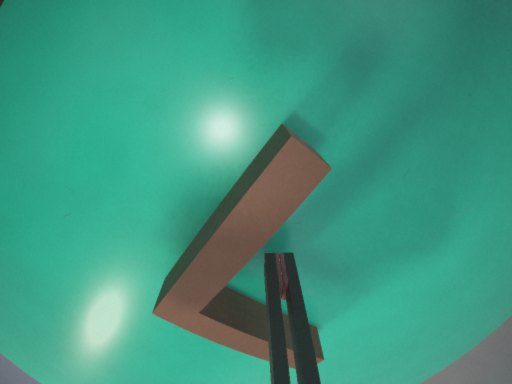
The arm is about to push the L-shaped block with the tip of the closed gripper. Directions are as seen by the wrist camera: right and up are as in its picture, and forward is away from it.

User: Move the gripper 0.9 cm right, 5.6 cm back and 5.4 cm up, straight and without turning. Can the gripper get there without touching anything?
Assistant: No.
